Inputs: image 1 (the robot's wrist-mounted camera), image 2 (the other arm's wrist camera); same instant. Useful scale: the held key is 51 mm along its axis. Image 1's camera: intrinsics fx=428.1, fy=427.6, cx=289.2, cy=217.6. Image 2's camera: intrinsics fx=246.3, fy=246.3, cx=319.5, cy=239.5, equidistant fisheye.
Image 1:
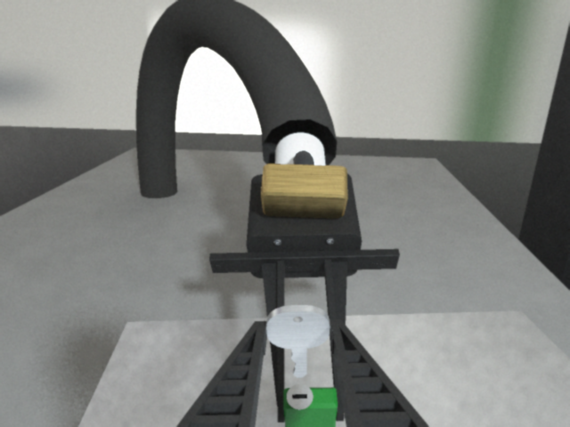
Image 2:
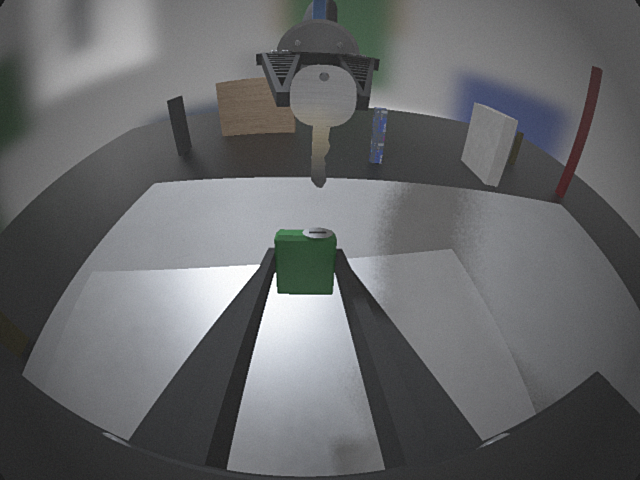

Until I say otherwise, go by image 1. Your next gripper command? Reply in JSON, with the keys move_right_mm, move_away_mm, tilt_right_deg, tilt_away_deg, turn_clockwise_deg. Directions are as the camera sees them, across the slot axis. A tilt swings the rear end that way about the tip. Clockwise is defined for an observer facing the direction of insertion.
{"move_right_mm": 0.0, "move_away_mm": 0.0, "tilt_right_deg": 0, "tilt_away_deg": 0, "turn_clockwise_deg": 0}
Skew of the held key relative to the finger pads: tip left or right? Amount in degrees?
0.0°
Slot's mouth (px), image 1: (299, 396)
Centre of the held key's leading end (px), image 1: (299, 375)
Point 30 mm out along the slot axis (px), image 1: (298, 364)
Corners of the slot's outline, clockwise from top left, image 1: (292, 394), (307, 394), (307, 398), (292, 398)
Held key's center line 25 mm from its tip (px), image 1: (298, 345)
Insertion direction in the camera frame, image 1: [0.03, 0.76, 0.65]
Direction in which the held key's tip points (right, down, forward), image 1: [0.03, 0.76, 0.65]
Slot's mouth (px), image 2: (317, 232)
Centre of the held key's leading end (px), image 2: (319, 187)
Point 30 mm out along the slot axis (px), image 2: (320, 162)
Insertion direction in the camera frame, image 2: [-0.04, 0.93, 0.38]
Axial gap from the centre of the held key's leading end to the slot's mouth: 19.9 mm
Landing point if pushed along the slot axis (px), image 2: (317, 232)
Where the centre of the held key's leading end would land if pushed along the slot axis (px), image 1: (299, 396)
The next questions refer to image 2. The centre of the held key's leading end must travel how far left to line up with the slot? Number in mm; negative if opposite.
0.0
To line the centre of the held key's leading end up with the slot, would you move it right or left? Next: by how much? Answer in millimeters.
0.0 mm
